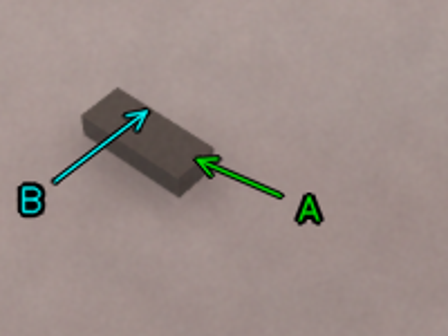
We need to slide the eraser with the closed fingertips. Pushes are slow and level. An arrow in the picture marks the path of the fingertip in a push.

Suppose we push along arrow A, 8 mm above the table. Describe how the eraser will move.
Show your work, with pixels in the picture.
The push goes from [280, 196] to [197, 159].
In the picture, it goes mostly left.
The center of mass is at [147, 141].
The push's line passes through the center of mass.
Pushing left, through the center of mass, slides it with almost no turn.
Answer: It slides along with almost no turn.
